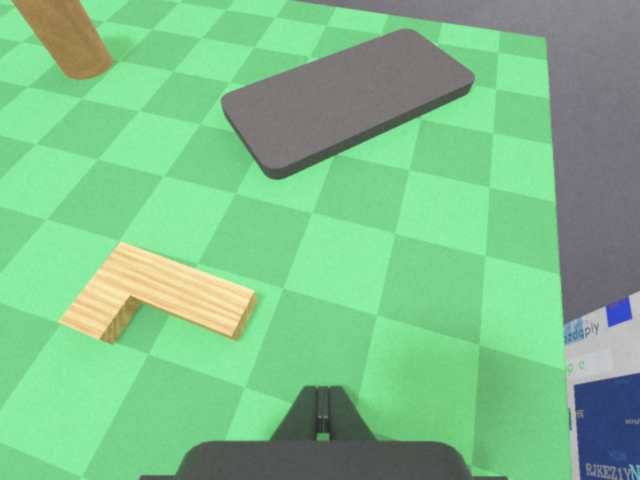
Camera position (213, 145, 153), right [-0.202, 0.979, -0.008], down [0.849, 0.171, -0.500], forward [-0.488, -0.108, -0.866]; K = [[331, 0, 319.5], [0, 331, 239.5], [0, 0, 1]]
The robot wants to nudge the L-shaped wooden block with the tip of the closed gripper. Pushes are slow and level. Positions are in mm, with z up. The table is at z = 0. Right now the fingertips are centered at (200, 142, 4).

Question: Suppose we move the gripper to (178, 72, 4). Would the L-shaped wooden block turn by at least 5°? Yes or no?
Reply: No
